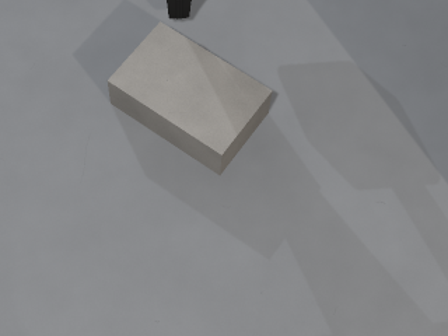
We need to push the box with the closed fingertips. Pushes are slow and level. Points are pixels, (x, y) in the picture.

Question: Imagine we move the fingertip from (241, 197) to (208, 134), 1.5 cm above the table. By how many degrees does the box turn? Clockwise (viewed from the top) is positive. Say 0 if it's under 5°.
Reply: 0
